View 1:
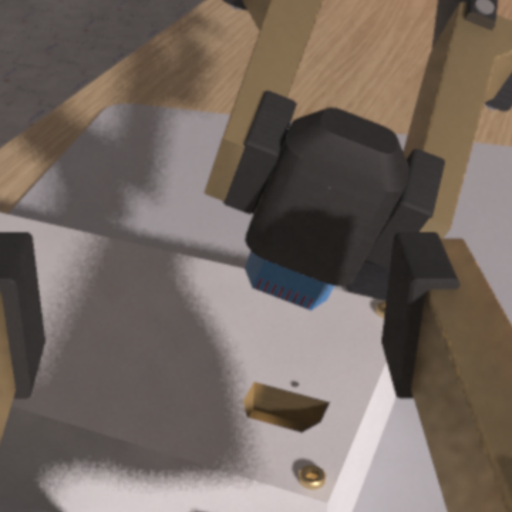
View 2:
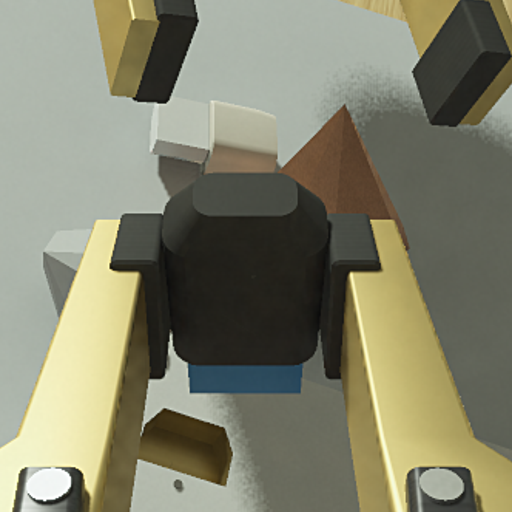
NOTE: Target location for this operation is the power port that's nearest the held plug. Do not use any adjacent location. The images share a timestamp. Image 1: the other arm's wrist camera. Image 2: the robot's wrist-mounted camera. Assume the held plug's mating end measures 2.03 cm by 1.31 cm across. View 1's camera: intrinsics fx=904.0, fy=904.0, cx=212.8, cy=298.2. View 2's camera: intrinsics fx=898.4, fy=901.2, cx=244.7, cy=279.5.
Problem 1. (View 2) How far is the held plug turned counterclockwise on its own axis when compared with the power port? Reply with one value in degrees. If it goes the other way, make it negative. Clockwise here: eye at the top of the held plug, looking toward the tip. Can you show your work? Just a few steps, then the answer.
Across its tip, its midline runs from (191, 365) to (299, 365)
Matched to the power port, that would run from (192, 357) to (298, 373)
So it's rolled about 10° counterclockwise
=> 10
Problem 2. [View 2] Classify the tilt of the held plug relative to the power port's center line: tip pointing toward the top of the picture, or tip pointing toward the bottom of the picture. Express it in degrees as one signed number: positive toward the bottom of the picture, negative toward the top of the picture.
7
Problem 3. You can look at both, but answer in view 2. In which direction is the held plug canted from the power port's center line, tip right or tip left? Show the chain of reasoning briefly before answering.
Tip at (245, 365)
30 mm back along its center line: (245, 256)
If it were straight, that would be at (301, 279)
The difference has a component of 53.4 px left
At about 5.9 px/mm, that's 53.4 / 5.9 = 9.1 mm
Its top leans asin(9.1 / 30) = 18° that way, so its tip points right
=> right
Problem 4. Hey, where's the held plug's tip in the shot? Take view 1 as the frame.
(286, 281)
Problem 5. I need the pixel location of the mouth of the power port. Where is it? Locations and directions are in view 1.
(283, 408)
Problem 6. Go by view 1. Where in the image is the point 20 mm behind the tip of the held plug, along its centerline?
(316, 218)
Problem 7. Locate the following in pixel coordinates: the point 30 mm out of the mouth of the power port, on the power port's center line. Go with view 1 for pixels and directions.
(289, 312)
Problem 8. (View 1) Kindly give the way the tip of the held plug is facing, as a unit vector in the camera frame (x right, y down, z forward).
[-0.27, 0.67, 0.69]
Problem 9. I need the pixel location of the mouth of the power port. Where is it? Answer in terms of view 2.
(187, 444)
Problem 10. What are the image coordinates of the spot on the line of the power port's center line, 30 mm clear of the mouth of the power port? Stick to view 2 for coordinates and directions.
(226, 383)
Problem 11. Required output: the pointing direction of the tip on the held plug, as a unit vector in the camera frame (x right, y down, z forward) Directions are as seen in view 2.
[0.00, 0.66, 0.75]
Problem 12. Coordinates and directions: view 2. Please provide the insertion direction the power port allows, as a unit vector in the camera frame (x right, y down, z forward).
[-0.30, 0.54, 0.79]
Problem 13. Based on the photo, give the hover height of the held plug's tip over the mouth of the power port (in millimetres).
38.4 mm
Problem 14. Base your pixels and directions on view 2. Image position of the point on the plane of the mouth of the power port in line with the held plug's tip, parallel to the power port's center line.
(192, 446)
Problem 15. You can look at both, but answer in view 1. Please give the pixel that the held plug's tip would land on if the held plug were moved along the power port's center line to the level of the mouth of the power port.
(278, 406)
